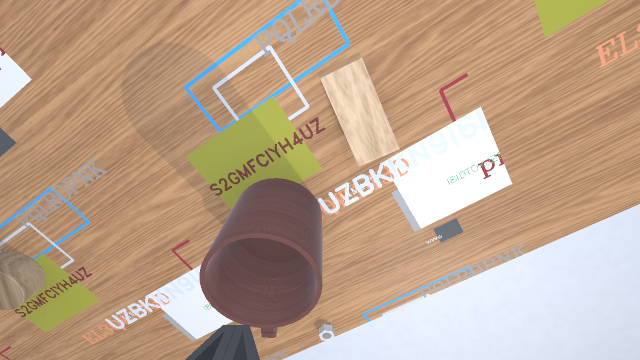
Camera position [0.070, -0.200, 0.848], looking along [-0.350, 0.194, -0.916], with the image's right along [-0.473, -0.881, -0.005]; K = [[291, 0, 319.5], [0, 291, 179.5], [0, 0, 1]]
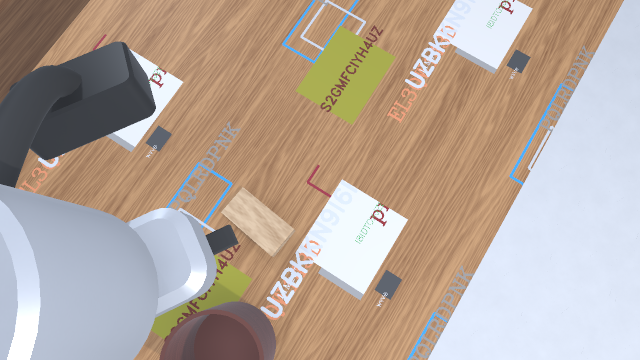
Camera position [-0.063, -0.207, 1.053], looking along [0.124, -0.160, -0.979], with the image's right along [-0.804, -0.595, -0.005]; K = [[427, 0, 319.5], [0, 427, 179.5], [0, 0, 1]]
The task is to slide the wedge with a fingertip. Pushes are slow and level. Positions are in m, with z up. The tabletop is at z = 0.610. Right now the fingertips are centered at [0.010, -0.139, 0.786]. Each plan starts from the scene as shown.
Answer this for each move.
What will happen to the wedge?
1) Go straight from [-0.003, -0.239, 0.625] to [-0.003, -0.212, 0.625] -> It slides, and turns clockwise by about 25° (seen from above).
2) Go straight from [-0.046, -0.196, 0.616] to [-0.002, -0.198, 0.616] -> It slides, and turns clockwise by about 25° (seen from above).
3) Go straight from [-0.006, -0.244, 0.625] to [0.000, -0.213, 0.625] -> It slides, and turns clockwise by about 20° (seen from above).
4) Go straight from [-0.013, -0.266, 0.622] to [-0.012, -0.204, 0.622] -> It slides, and turns clockwise by about 35° (seen from above).
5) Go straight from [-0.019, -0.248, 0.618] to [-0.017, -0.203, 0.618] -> It slides, and turns clockwise by about 35° (seen from above).
